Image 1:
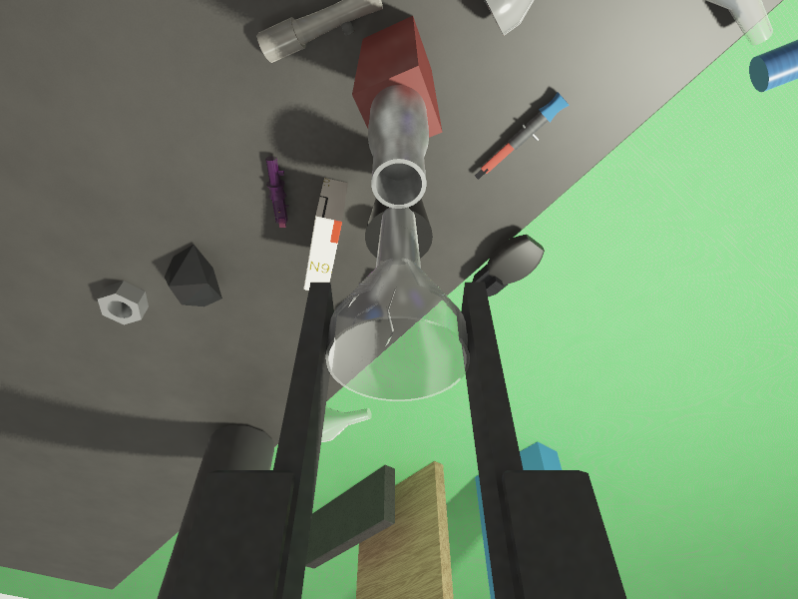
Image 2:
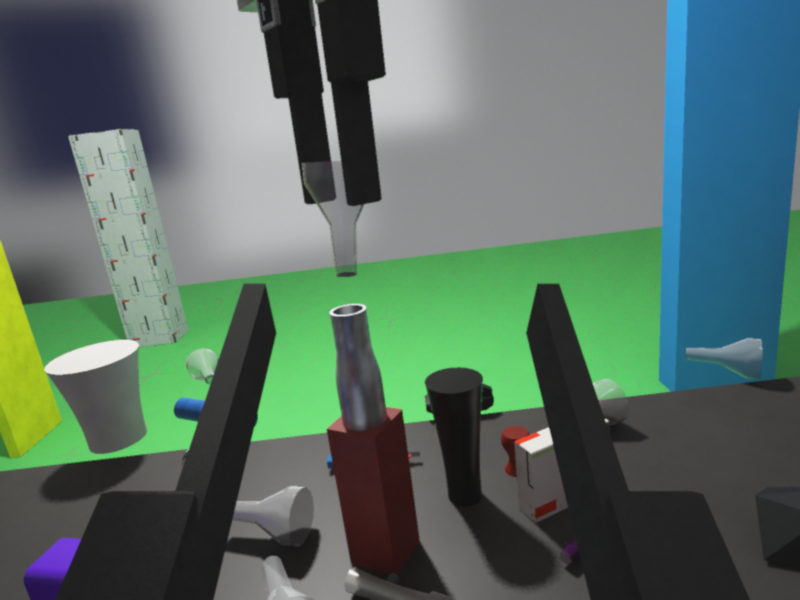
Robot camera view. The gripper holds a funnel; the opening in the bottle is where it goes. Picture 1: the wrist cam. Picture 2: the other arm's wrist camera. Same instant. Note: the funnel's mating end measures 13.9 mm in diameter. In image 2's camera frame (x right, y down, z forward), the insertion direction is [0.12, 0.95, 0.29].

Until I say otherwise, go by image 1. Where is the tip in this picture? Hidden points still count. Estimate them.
(398, 219)
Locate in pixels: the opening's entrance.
(398, 184)
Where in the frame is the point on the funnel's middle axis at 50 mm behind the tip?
(397, 336)
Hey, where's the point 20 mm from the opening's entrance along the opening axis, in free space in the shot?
(399, 214)
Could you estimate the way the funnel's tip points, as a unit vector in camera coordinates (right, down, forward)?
[0.01, -0.73, 0.69]
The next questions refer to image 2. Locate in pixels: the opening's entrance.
(347, 309)
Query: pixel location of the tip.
(346, 275)
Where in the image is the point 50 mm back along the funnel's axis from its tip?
(339, 178)
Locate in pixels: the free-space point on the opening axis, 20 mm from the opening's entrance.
(342, 274)
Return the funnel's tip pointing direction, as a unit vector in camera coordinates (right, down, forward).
[0.05, 0.97, 0.24]
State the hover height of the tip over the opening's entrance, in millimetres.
19 mm
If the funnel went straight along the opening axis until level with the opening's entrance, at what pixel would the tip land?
(351, 308)
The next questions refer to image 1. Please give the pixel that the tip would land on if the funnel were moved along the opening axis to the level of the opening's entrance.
(398, 190)
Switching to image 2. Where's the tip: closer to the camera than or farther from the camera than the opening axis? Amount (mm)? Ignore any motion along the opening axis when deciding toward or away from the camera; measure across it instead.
farther, 1 mm
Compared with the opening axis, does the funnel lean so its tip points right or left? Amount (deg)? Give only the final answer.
left, 5°
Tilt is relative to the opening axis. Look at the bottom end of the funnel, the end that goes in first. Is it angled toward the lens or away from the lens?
toward
